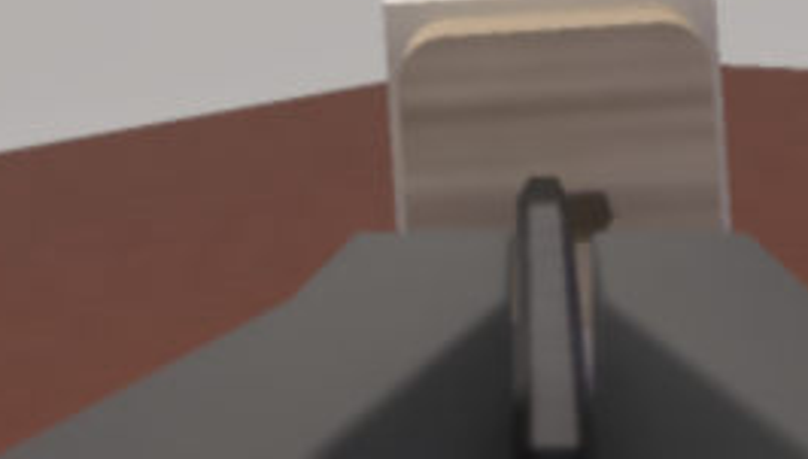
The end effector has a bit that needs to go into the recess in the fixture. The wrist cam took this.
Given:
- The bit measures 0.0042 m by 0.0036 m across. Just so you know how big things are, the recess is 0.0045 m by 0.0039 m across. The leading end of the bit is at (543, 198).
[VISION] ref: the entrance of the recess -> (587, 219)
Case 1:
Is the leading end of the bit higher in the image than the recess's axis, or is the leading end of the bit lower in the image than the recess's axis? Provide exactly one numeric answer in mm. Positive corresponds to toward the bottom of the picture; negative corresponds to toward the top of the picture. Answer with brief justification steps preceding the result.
Tip at (543, 198), recess at (587, 219)
Gap along the axis ≈ 3.0 mm
Pushed straight in, it lands at (542, 192)
Its miss has a component of 27.1 px toward the top of the picture
Scale that way ≈ 12.78 px/mm
Offset = 27.1 / 12.78 = 2.1 mm
Answer: -2.1

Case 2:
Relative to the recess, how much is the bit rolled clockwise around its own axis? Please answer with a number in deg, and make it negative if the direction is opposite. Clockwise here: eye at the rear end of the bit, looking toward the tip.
+4

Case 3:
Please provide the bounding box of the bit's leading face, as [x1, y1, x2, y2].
[517, 175, 568, 222]

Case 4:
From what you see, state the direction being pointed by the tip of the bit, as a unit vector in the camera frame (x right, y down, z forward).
[0.00, 0.00, 1.00]

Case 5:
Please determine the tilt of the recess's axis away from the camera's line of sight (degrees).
10

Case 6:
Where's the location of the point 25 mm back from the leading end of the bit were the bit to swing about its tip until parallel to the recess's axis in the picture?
(545, 261)

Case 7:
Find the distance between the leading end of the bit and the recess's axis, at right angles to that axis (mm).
4.1
